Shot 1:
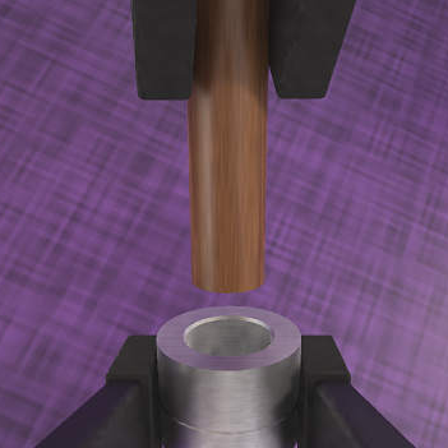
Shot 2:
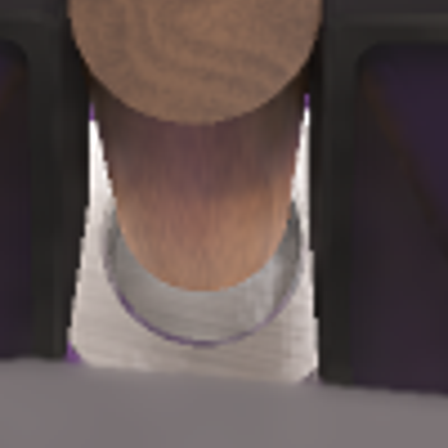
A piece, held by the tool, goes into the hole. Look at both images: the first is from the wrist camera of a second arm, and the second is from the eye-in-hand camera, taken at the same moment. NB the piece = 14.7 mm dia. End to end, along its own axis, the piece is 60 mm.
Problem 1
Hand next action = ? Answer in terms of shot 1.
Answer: It's lined up and straight, so push it straight in.
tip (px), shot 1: [228, 279]
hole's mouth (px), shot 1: [229, 334]
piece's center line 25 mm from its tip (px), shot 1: [227, 154]
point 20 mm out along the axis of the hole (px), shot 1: [228, 242]
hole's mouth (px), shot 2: [204, 236]
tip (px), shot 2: [203, 202]
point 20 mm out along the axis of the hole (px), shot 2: [202, 191]
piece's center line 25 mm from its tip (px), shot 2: [200, 135]
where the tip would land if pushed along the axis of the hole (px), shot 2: [204, 228]
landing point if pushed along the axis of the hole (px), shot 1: [228, 332]
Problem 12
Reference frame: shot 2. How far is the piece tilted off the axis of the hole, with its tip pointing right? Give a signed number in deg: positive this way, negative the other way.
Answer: 0
